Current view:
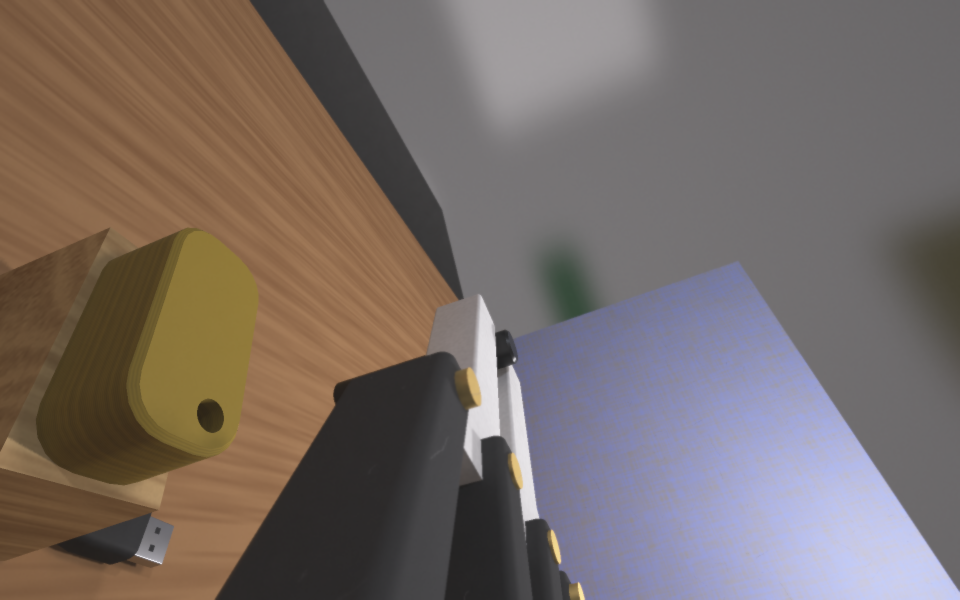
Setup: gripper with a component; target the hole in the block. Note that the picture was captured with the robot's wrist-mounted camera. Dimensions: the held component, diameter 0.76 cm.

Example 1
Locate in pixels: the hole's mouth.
(210, 415)

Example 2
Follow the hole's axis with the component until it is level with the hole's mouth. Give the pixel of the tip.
(232, 436)

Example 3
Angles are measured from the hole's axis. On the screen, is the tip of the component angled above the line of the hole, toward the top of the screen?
Yes

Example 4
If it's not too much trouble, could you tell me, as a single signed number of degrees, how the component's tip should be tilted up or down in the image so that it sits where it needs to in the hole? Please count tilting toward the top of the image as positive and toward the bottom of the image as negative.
-2°

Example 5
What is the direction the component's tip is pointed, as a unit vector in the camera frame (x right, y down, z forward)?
[-0.93, 0.31, 0.18]

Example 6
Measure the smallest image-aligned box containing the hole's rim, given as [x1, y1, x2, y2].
[197, 398, 223, 432]

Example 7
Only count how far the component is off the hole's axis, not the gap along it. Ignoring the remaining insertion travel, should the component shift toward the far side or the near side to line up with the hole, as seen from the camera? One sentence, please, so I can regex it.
It should shift toward the near side.

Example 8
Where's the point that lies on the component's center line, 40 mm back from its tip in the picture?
(508, 347)

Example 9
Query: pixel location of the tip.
(341, 399)

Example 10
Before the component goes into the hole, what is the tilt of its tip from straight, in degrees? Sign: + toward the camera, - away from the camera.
-3°

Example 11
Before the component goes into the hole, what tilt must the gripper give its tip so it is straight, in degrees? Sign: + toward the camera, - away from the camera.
+3°
